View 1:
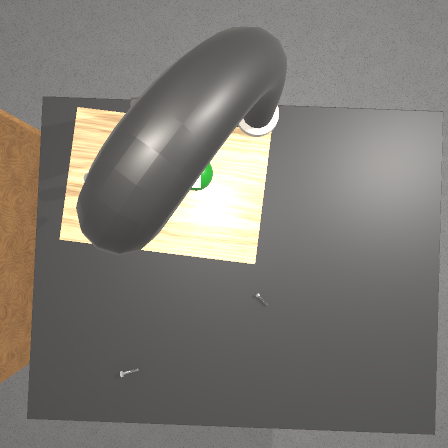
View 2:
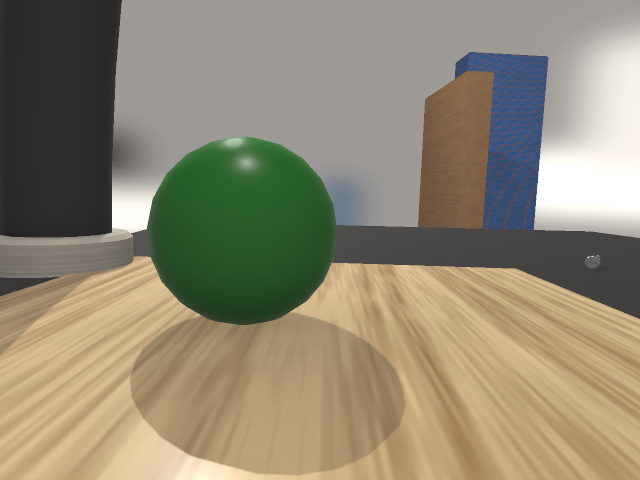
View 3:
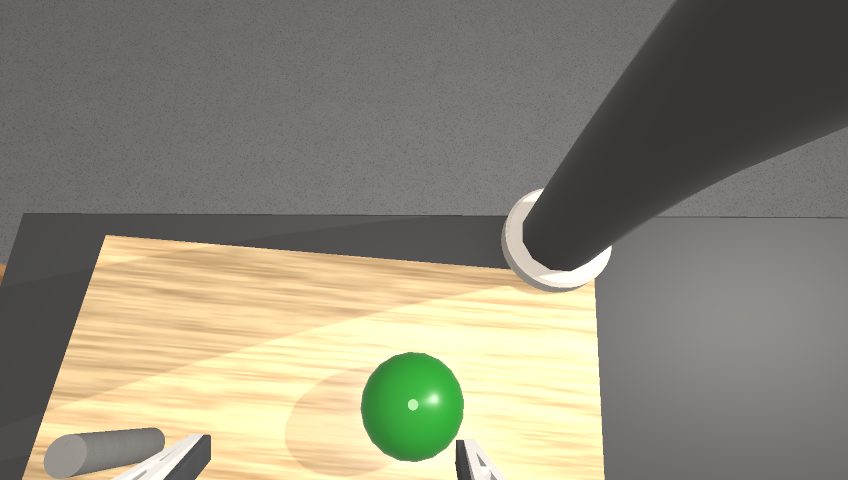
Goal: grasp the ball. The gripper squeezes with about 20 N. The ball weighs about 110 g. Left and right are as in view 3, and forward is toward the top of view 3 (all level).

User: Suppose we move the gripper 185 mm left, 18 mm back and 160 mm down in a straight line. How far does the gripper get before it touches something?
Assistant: All the way
